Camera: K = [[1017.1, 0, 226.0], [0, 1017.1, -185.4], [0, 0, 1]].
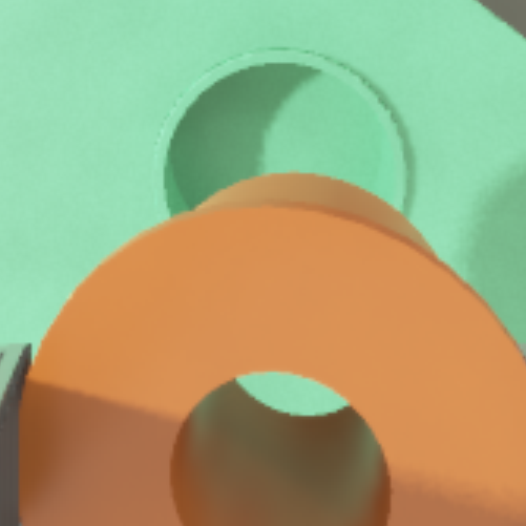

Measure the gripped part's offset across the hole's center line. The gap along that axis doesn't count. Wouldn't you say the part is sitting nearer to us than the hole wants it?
No
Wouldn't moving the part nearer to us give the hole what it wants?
Yes
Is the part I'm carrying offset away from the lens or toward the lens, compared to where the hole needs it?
It's offset away from the lens.
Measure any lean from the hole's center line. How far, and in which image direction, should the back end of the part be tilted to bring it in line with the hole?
8° to the right
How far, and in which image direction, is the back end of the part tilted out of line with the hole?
8° to the left
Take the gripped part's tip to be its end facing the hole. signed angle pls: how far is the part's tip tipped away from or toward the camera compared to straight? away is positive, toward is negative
+2°
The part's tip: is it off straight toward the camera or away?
Away, by 2°.
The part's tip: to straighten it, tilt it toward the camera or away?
Toward, by 2°.
